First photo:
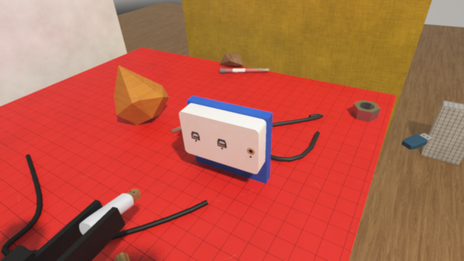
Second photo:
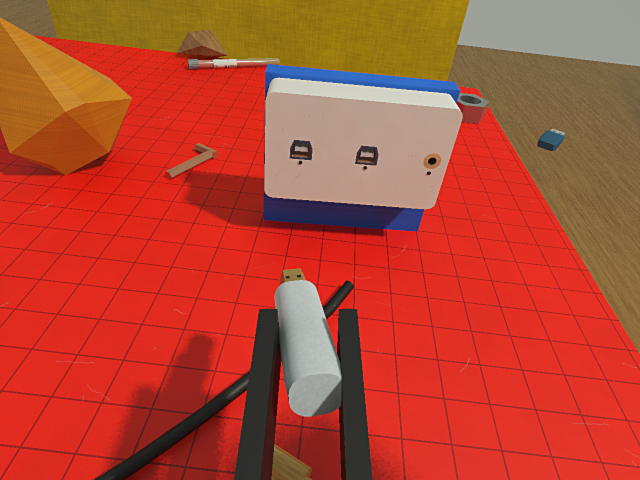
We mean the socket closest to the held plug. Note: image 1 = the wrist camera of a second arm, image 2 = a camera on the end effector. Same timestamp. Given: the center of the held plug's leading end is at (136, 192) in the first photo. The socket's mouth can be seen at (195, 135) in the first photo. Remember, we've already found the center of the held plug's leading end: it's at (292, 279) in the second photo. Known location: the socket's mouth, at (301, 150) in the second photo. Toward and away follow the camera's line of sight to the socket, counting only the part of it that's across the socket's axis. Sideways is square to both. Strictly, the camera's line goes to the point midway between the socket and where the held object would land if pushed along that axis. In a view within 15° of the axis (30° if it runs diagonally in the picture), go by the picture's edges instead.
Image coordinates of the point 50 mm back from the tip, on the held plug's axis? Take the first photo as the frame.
(90, 226)
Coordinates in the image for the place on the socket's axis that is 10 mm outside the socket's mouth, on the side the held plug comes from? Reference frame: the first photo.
(190, 140)
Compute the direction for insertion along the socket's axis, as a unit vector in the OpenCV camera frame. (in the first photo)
[0.46, -0.53, 0.71]
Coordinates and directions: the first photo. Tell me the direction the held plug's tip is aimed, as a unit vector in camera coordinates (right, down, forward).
[0.34, -0.26, 0.90]
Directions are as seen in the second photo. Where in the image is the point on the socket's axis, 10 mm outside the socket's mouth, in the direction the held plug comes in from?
(300, 160)
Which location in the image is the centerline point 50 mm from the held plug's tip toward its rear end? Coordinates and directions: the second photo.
(314, 382)
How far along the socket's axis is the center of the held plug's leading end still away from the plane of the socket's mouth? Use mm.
90.3 mm
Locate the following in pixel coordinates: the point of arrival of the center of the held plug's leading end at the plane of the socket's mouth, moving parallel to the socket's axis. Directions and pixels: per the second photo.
(301, 148)
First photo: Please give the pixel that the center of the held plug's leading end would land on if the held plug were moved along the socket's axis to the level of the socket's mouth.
(195, 135)
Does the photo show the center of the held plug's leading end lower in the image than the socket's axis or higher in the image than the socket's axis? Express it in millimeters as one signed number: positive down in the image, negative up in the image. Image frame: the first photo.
-0.5
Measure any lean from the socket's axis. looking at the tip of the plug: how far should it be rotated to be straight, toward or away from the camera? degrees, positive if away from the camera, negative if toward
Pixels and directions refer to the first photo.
-19°
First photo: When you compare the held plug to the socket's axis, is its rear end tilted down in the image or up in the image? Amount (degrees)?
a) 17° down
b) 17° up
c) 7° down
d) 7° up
d
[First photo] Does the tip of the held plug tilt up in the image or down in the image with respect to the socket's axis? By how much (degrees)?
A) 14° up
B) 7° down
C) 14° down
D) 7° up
B
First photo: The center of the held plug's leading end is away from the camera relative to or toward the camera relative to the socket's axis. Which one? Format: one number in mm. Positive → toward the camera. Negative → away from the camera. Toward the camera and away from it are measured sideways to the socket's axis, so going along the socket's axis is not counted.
0.7
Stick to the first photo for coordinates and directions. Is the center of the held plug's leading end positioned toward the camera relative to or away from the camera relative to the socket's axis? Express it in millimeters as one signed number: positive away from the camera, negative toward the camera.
-0.7
